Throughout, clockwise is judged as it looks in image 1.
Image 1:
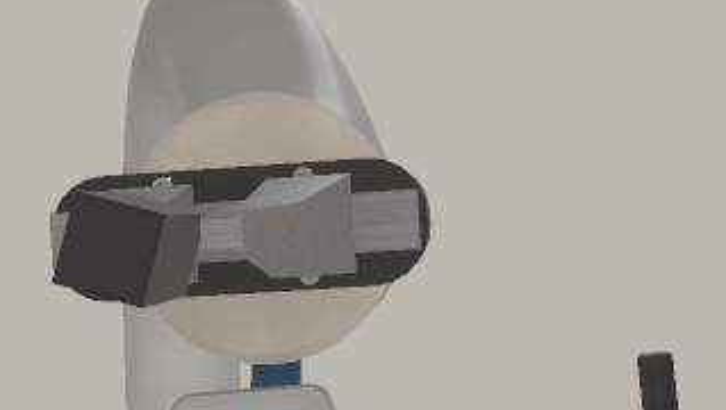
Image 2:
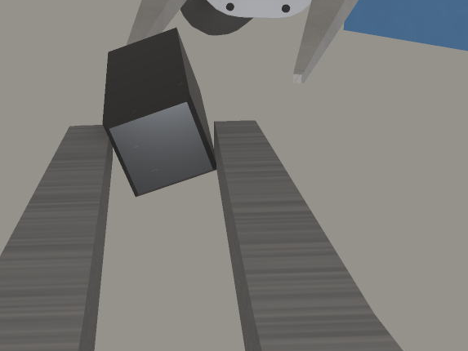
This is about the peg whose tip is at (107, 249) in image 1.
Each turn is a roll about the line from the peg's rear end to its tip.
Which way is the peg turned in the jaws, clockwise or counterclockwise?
Clockwise
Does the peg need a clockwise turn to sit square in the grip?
No
